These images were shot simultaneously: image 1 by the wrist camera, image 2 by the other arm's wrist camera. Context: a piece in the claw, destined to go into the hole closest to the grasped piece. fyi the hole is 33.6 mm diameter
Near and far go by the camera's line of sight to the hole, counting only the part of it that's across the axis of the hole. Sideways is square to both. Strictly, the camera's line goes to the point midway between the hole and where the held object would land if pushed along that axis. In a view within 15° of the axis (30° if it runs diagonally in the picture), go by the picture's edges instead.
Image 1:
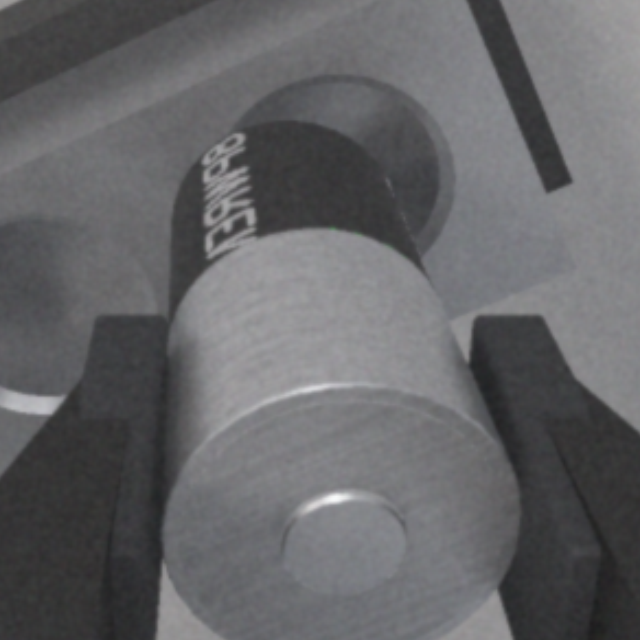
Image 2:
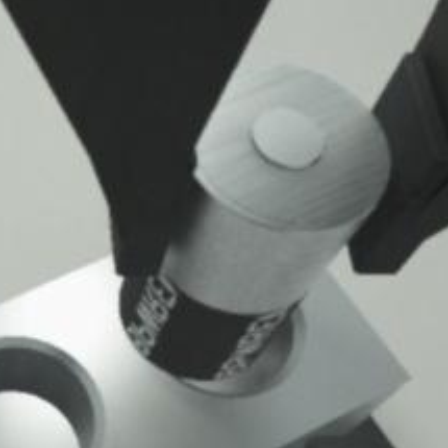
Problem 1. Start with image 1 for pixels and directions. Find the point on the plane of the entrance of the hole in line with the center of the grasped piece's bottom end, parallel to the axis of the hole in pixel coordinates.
[280, 199]
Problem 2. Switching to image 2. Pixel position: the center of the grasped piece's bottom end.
[193, 309]
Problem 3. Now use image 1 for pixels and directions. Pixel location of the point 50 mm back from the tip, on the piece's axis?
[327, 454]
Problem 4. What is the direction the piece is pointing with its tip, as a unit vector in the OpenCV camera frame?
[-0.04, -0.36, 0.93]
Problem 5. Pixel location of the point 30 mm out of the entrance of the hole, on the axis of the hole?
[360, 292]
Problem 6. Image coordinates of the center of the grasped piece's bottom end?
[283, 223]
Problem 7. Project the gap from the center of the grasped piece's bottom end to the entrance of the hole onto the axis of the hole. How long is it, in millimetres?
8.1 mm
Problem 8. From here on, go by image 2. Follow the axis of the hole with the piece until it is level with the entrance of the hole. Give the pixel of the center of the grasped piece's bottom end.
[185, 325]
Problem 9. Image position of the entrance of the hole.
[221, 319]
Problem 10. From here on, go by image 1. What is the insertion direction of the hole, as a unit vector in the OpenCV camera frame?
[-0.02, -0.36, 0.93]
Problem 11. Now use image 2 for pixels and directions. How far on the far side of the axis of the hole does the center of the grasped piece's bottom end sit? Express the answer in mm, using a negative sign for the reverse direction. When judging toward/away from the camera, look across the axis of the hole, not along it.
-5.7
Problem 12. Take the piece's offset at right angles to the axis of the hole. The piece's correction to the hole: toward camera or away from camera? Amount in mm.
Away from camera, 5.7 mm.
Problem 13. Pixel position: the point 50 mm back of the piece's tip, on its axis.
[264, 180]
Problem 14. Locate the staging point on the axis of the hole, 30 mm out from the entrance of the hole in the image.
[258, 254]
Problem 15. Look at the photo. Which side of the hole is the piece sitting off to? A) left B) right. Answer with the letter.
A
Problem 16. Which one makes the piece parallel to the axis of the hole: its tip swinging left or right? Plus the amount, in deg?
Right, 1.1°
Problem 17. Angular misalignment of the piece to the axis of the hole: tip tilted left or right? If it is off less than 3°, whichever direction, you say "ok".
ok
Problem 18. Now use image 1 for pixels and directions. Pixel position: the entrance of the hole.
[333, 189]
